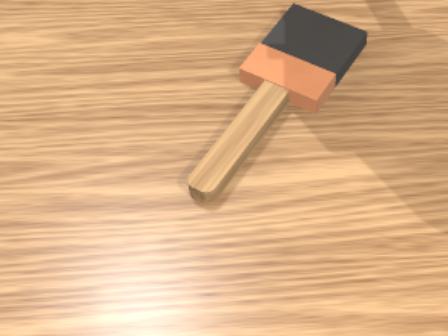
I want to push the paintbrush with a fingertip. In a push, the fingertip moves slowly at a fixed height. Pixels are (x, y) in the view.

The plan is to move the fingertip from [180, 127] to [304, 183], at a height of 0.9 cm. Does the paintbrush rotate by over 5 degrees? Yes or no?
Yes
